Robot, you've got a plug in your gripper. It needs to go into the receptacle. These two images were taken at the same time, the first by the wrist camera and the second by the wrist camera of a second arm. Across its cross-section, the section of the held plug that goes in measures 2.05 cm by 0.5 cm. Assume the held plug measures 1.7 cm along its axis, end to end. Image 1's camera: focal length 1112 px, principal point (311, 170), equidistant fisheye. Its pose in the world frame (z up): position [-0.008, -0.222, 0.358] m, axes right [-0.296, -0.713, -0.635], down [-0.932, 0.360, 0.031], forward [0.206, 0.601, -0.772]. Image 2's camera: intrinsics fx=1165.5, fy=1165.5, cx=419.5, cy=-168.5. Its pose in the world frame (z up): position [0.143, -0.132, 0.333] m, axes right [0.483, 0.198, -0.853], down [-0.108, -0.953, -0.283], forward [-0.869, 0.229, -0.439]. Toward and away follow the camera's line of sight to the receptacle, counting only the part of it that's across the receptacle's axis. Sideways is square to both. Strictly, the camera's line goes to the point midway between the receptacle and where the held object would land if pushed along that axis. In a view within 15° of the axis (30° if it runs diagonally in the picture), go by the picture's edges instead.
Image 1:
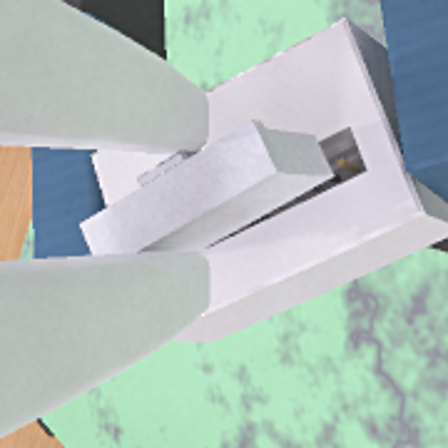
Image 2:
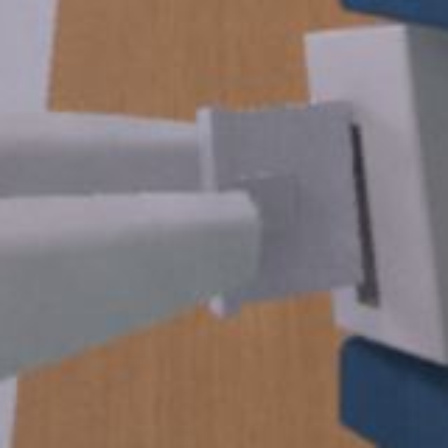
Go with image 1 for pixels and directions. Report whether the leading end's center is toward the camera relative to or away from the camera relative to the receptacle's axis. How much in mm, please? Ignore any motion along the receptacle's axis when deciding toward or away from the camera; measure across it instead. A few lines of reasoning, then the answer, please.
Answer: Image 1: leading end at (248, 198), receptacle at (276, 189)
Image 2: leading end at (349, 188), receptacle at (358, 214)
Let g be the gap along the axis, d the offset away from image 1's camera, and s the offset downward in image 1
s ≈ 1.9 mm
In image 1 it looks 2.6 mm out along the axis: 0.45 g + 0.9 d - 0.02 s = 2.6
In image 2 it looks 0.5 mm out along the axis: 0.88 g - 0.37 d + 0.3 s = 0.5
Solving: g = 1.0 mm, d = 2.5 mm
Answer: Away, 2.5 mm
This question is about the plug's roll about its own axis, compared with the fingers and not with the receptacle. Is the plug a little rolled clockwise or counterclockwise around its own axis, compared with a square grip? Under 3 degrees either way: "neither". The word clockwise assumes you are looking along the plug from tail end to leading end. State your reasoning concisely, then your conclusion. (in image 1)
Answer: Across its leading end, its midline runs from (239, 178) to (258, 219)
Square in the fingers, that would run from (248, 176) to (248, 221)
So it's rolled about 26° counterclockwise
Answer: Counterclockwise
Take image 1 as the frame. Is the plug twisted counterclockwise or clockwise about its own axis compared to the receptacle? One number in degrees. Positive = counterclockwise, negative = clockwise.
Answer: 3
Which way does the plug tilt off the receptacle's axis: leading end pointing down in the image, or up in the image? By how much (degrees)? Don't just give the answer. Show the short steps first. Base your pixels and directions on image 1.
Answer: Leading end at (248, 198)
10 mm back along its center line: (205, 199)
If it were straight, that would be at (205, 186)
The difference has a component of 12.2 px down in the image
At about 9.78 px/mm, that's 12.2 / 9.78 = 1.2 mm
Its tail end leans asin(1.2 / 10) = 7° that way, so its leading end points up in the image
Answer: Up, 7 degrees
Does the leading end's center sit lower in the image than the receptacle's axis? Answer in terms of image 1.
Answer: Yes
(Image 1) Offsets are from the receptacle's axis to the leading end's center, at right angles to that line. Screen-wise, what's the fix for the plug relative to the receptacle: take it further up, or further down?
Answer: Take it further up on the screen.
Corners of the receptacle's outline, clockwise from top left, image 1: (191, 205), (350, 126), (367, 171), (205, 249)
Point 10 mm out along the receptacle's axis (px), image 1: (234, 175)
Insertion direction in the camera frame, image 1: [0.40, 0.15, 0.91]
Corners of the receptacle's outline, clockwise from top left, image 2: (337, 123), (359, 124), (381, 310), (357, 303)
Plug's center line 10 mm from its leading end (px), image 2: (267, 201)
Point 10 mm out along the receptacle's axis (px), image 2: (282, 232)
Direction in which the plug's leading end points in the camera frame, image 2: [0.90, -0.01, 0.44]
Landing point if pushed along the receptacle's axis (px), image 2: (355, 187)
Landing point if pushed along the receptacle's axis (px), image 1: (252, 200)
